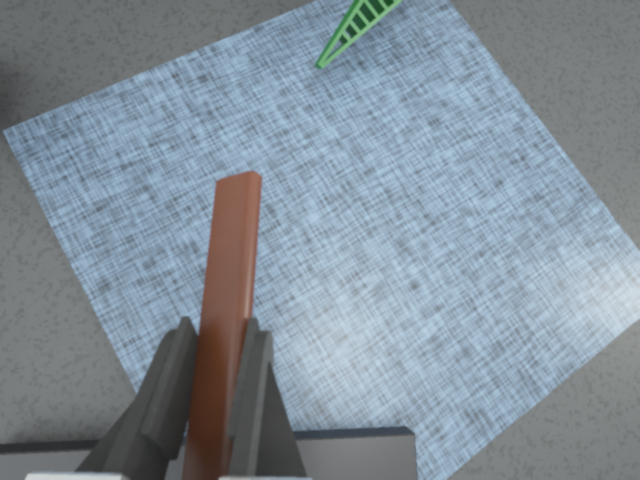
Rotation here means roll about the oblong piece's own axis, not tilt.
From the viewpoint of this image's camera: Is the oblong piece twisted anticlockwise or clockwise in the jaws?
Anticlockwise
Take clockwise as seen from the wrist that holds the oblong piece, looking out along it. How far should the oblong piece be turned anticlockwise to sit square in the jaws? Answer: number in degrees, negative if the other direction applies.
-28.3
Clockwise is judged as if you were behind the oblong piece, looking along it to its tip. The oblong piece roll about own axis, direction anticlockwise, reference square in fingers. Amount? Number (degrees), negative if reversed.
28.3
